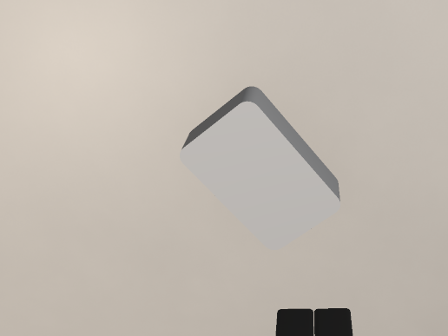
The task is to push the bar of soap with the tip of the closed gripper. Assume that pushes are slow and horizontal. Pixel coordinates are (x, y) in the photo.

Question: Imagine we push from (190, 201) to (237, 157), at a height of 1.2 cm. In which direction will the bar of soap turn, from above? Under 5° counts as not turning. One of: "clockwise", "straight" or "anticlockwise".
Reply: clockwise
